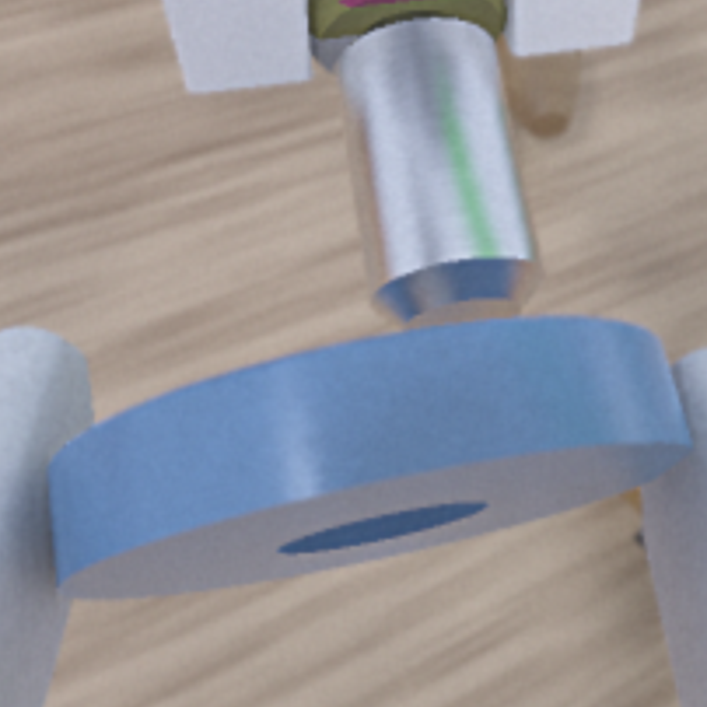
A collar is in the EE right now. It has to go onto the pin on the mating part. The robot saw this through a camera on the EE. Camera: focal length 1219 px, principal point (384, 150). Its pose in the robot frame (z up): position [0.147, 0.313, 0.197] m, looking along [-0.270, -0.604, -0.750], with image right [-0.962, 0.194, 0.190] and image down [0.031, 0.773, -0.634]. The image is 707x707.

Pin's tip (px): (462, 320)
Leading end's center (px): (361, 417)
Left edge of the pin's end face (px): (404, 329)
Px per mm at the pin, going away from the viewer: 4.7
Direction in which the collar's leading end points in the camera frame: [-0.20, -0.90, 0.39]
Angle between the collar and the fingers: 37°
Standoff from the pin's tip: 6.2 mm
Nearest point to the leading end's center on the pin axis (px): (480, 414)
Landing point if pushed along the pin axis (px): (346, 318)
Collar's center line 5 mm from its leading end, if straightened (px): (373, 502)

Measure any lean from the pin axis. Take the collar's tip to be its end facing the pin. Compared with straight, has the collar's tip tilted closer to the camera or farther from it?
Closer to the camera.

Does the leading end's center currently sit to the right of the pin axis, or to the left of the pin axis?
Left

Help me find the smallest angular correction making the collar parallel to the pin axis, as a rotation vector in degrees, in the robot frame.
[2, -1, -4]

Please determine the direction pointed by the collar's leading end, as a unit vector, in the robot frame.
[0.06, -0.97, 0.24]

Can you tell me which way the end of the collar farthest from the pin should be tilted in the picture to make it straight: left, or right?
Left

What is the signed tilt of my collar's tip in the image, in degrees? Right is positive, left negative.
-3°

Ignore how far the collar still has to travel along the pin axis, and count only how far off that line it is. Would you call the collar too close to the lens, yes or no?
Yes

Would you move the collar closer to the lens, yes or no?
No

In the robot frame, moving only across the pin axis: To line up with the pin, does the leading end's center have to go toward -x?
Yes
